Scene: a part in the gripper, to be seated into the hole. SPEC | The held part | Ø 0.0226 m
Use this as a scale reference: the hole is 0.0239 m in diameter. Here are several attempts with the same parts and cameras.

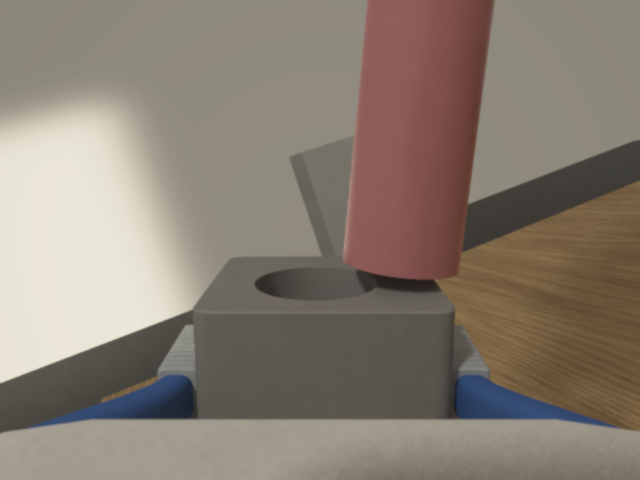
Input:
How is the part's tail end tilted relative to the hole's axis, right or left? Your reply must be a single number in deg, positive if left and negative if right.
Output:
-4.9
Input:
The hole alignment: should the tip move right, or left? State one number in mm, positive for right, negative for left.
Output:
-16
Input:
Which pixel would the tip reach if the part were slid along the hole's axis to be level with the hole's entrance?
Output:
x=399, y=280
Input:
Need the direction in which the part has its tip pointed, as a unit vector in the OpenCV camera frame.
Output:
[-0.09, 0.98, 0.17]

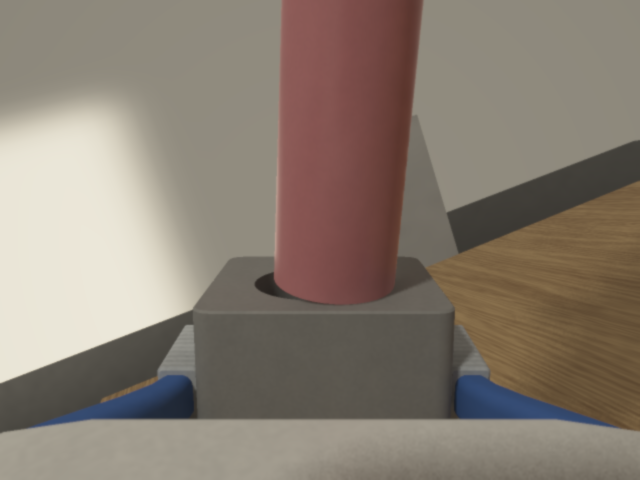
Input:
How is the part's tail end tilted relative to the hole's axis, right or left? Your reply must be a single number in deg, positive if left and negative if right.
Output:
-3.1
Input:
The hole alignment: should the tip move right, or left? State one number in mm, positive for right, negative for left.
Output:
-4
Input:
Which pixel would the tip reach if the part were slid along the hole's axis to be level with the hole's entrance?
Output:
x=334, y=287
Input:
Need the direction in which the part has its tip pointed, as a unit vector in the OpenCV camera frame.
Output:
[-0.05, 0.95, 0.31]

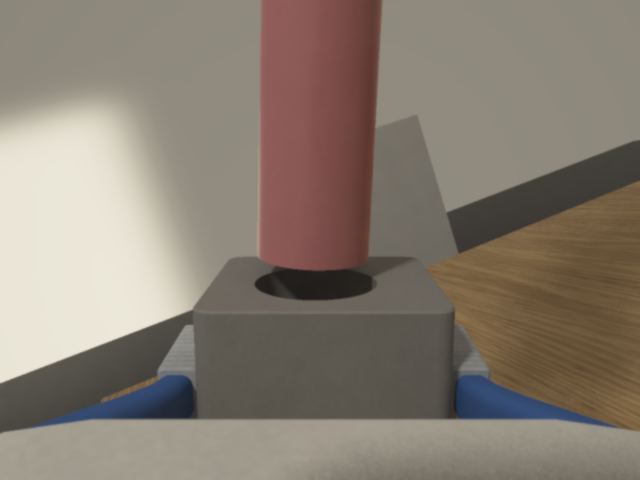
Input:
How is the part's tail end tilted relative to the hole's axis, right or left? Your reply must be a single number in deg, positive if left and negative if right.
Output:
-2.1
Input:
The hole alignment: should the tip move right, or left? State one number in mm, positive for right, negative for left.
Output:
1
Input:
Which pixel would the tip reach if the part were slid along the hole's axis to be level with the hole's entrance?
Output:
x=313, y=274
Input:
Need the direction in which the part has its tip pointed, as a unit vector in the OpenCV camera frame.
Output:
[-0.04, 0.98, 0.20]

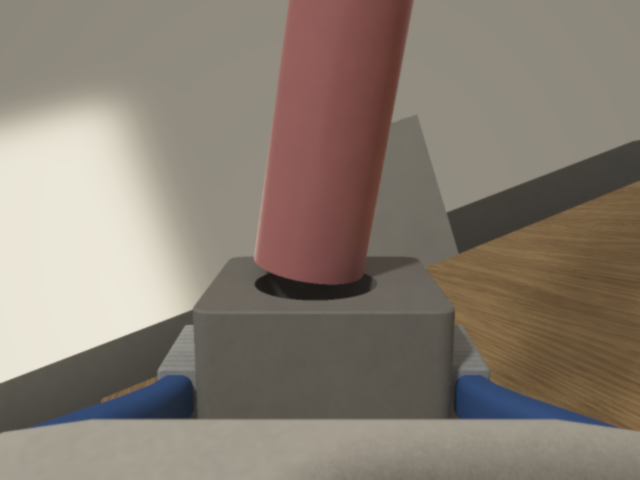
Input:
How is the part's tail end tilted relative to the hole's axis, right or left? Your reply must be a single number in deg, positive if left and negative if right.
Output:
-9.0
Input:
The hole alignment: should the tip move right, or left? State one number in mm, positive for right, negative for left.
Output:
1
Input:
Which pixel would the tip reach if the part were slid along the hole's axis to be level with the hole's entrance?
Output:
x=308, y=274
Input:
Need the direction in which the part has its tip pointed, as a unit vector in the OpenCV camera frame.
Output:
[-0.16, 0.96, 0.23]

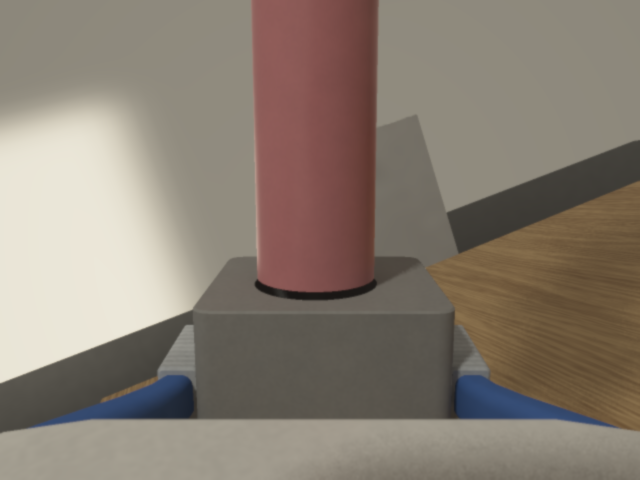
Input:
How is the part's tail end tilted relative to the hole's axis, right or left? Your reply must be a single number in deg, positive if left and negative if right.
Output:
0.0
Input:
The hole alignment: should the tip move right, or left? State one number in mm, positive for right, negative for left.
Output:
0
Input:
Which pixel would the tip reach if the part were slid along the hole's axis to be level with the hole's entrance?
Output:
x=315, y=282
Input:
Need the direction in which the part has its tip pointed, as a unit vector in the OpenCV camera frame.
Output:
[0.00, 0.98, 0.18]

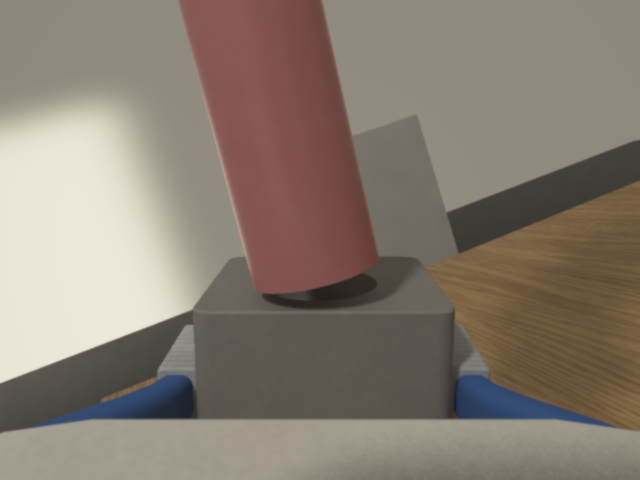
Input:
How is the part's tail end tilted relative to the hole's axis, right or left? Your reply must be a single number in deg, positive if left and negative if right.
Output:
13.2
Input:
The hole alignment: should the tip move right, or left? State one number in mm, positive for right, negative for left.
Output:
0
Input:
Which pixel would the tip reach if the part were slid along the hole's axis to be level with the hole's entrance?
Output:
x=316, y=296
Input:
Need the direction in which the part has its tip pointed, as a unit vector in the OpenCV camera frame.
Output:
[0.23, 0.96, 0.17]

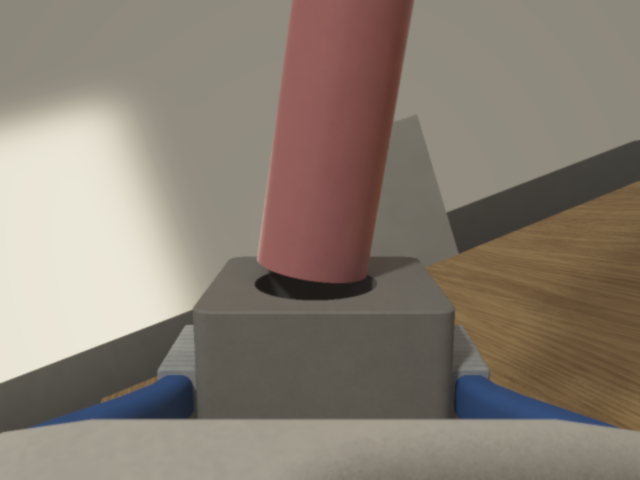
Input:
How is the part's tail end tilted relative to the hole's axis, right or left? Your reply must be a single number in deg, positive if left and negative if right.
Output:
-8.7
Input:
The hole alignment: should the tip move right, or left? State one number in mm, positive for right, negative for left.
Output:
1
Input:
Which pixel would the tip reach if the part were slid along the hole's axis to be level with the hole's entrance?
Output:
x=312, y=274
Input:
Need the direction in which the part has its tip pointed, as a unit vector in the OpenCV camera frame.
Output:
[-0.15, 0.97, 0.18]

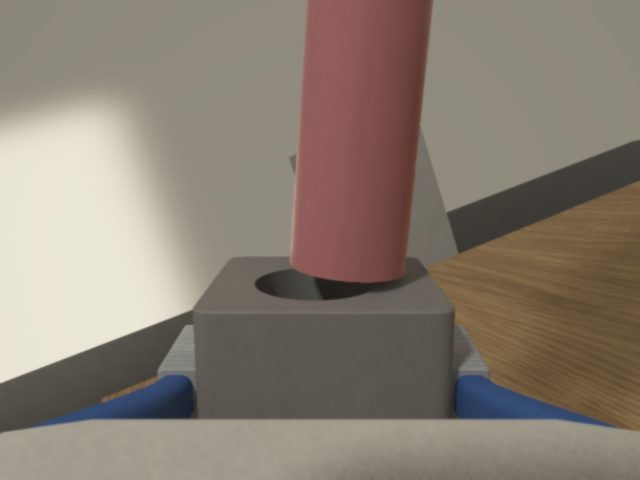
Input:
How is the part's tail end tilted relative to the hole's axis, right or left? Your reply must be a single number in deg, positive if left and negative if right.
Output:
-4.4
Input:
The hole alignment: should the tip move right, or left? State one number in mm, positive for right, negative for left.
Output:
-6
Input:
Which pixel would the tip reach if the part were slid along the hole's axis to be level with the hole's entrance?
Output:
x=346, y=280
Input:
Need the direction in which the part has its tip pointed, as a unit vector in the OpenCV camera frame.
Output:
[-0.08, 0.98, 0.18]
